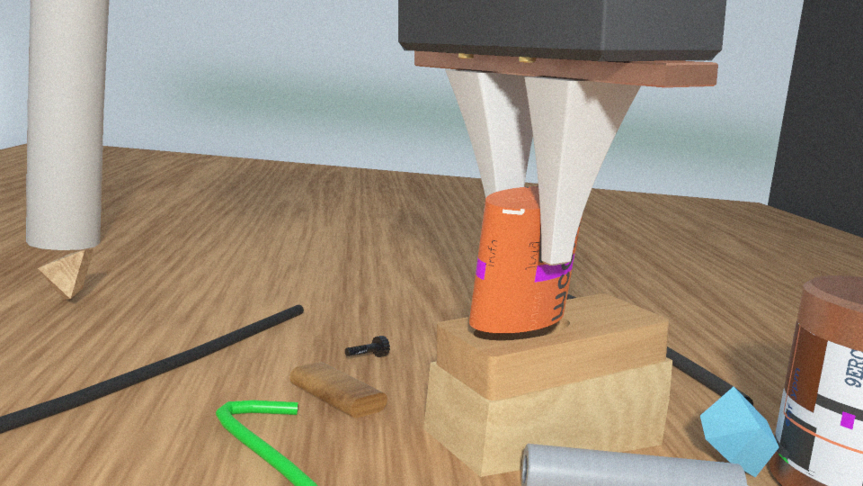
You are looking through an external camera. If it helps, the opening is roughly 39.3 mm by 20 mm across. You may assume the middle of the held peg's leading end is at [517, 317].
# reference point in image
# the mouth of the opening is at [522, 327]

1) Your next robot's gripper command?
Swing the held peg's rear end 6° to the left and 9° further from the camera, pivoting on its leading end. Shift the held peg 1.9 mm to the right and 5.0 mm further from the camera. Then push it straight in.
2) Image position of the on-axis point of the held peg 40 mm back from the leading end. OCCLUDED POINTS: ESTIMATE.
[534, 211]
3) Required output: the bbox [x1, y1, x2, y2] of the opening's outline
[473, 316, 569, 340]
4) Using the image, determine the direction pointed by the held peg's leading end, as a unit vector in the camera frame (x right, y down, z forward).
[-0.10, 0.91, 0.40]
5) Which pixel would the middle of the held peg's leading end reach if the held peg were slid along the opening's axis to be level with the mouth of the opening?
[516, 332]
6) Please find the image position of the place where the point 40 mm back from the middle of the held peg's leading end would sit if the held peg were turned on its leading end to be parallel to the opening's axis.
[521, 204]
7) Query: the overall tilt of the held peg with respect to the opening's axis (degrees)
11°
